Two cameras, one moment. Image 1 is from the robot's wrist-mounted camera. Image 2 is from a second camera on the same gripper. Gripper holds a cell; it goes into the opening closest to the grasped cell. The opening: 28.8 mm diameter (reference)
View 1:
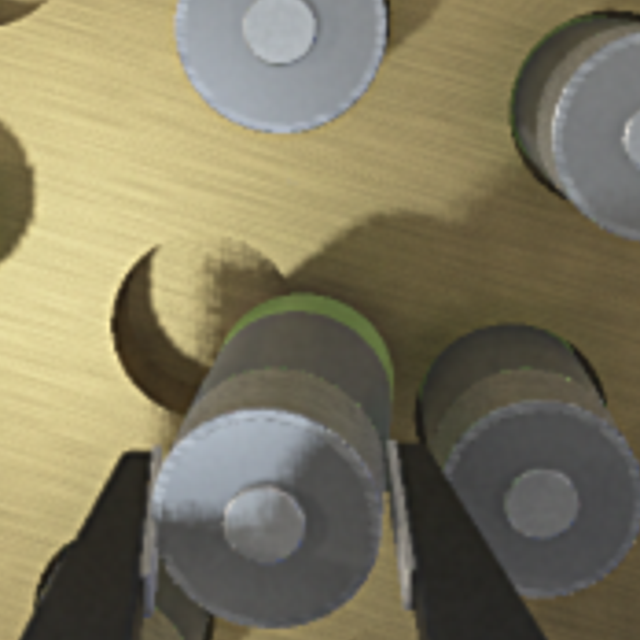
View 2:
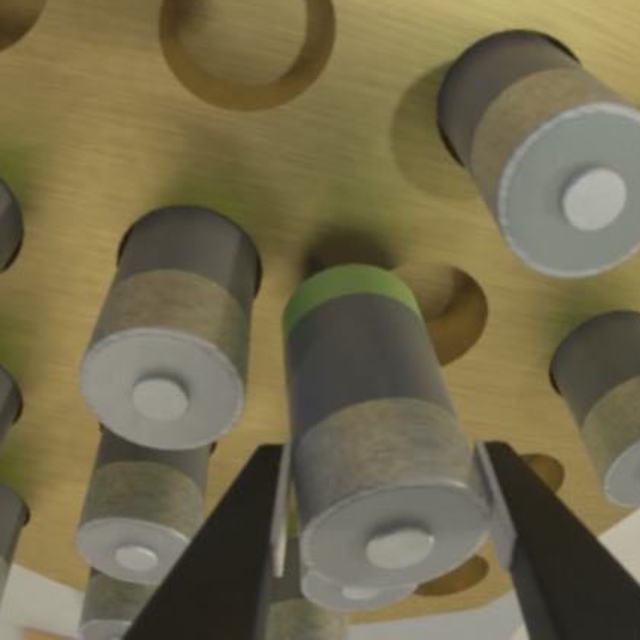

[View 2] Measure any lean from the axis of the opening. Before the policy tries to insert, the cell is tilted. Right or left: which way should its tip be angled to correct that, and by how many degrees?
Right, 3 degrees
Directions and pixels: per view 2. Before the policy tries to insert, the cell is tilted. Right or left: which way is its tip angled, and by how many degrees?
Left, 3 degrees
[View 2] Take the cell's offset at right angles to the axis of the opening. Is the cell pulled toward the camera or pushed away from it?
pulled
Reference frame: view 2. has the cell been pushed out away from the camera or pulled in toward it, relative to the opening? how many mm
pulled in toward the camera, 8.9 mm
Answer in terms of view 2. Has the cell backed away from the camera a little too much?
No
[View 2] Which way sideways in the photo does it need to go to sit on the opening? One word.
right
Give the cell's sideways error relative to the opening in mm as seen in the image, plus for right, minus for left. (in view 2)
-13.7 mm
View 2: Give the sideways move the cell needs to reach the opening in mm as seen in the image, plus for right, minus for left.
+13.7 mm
